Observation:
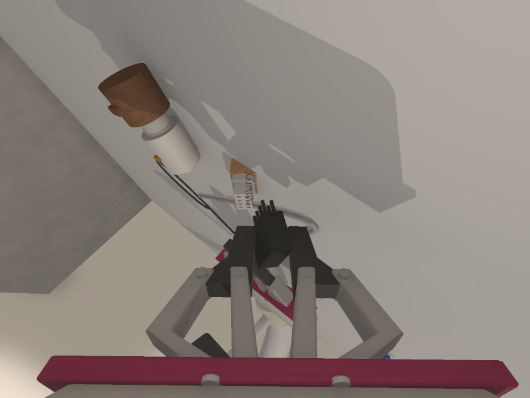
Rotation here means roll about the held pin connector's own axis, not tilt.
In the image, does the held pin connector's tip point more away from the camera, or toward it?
Away
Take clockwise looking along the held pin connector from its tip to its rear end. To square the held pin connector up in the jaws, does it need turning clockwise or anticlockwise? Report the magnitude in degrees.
19 deg clockwise
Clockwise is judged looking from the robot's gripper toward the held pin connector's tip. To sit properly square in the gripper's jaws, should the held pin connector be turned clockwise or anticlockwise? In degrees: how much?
19 deg anticlockwise
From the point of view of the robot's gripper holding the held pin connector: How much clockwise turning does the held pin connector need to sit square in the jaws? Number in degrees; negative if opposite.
-19
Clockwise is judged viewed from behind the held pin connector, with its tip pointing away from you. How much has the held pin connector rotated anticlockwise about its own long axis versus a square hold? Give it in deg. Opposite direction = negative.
-19
